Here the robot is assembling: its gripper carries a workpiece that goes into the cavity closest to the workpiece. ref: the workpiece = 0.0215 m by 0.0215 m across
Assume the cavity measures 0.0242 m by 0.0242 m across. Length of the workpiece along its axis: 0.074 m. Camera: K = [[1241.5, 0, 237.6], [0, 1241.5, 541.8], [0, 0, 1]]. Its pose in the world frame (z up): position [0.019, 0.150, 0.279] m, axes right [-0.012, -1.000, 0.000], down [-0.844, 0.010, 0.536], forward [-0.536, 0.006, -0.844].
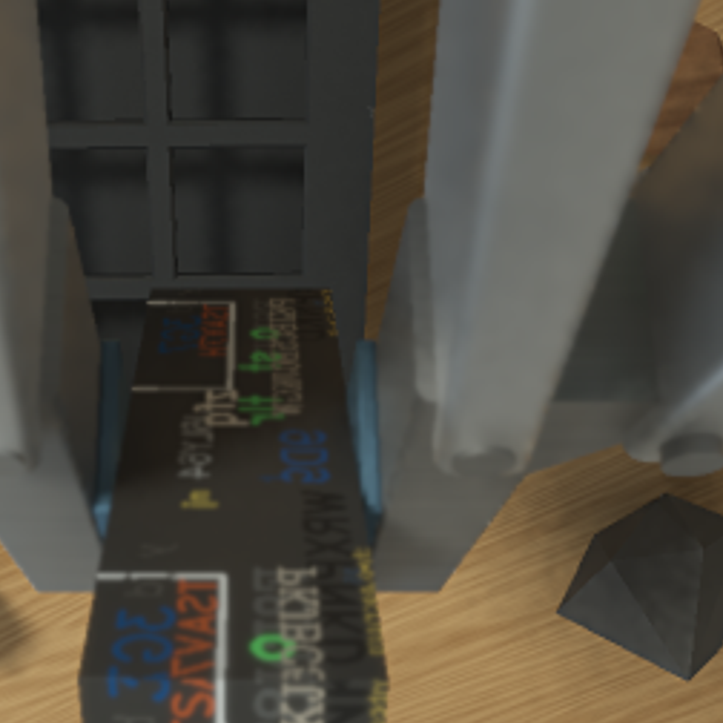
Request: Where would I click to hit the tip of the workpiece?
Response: [240, 370]
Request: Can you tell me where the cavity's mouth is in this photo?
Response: [239, 214]
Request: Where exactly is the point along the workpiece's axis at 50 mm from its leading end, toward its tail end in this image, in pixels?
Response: [236, 602]
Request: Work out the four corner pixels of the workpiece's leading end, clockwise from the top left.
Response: [150, 288], [330, 288], [323, 447], [157, 446]
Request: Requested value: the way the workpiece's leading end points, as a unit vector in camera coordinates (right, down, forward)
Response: [0.01, -0.54, 0.84]
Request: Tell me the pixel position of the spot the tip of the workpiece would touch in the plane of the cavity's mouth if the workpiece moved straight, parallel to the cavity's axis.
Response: [239, 169]
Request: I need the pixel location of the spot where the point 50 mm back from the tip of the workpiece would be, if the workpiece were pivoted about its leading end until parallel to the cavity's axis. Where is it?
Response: [241, 603]
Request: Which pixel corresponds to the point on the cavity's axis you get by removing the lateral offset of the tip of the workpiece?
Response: [239, 431]
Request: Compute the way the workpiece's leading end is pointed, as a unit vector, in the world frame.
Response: [0.00, -0.01, -1.00]
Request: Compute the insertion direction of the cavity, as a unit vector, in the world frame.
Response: [0.00, 0.00, -1.00]
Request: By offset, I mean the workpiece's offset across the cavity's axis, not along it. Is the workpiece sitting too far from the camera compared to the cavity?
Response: No
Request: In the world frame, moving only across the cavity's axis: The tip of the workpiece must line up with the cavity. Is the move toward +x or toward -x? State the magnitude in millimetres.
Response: -x, 8.4 mm
